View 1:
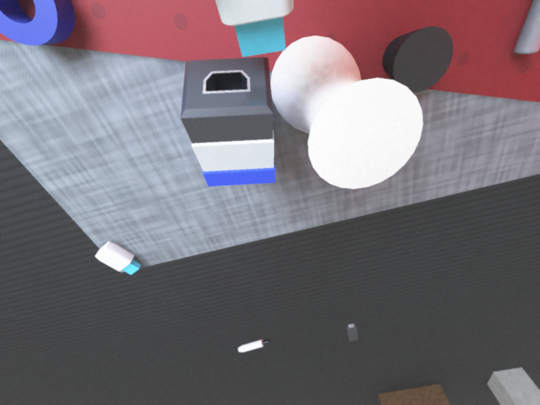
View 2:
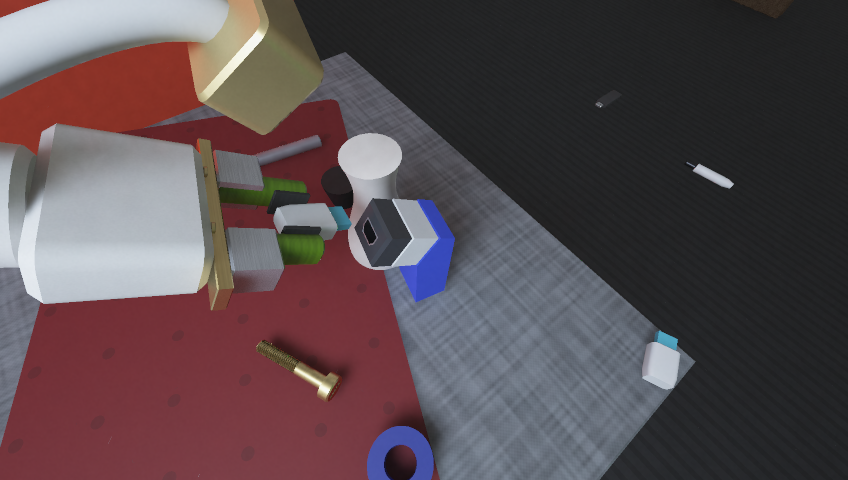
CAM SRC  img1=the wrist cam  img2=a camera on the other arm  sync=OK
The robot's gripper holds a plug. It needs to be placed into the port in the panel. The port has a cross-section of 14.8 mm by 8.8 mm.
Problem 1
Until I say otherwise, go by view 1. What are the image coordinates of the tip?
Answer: [263, 45]
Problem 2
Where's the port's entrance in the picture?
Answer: [226, 81]
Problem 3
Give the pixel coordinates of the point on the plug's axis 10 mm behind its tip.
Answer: [258, 13]
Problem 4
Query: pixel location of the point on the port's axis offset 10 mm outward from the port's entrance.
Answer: [221, 56]
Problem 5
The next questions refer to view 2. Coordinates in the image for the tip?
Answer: [344, 219]
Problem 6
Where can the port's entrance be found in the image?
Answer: [369, 232]
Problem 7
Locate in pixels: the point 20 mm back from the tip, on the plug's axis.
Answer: [314, 222]
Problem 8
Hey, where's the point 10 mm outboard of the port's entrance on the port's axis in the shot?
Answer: [354, 232]
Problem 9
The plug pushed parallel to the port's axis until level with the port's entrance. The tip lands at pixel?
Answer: [359, 219]
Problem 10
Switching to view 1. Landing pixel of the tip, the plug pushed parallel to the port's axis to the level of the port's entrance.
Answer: [264, 72]
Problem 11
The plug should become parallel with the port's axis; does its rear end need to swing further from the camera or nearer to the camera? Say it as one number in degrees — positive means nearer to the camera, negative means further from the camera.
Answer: +1
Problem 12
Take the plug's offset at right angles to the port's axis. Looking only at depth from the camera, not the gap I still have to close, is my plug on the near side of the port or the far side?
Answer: It's on the far side.
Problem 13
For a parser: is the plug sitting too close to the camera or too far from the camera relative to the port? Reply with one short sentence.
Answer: It is too far from the camera.
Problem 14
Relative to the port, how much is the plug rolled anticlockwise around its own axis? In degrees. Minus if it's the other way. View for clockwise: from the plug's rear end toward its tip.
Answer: -1
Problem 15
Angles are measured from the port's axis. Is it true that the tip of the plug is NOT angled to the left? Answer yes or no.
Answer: yes
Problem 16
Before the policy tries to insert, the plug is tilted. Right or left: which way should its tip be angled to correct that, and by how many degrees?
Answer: Left, 8 degrees
